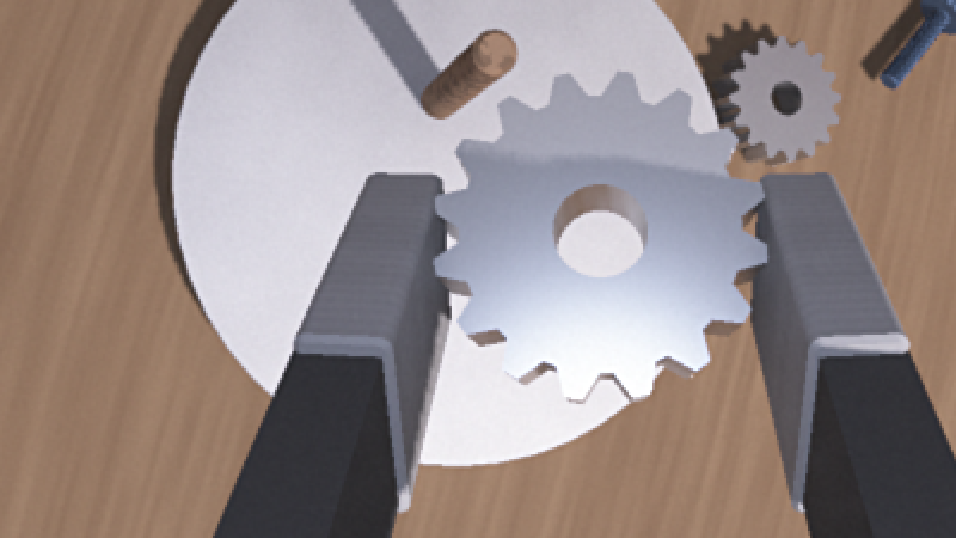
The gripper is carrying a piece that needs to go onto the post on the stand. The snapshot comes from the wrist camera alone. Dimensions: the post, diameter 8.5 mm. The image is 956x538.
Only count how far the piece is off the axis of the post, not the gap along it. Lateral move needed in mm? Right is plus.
7.1 mm

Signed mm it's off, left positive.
7.1 mm

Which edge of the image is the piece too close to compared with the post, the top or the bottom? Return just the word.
bottom

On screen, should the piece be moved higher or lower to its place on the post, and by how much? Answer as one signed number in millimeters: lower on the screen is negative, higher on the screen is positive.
+38.3 mm

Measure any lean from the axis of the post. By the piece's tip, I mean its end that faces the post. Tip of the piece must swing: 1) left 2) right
1

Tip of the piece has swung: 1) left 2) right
2

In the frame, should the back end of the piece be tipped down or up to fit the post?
down

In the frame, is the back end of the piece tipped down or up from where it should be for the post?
up
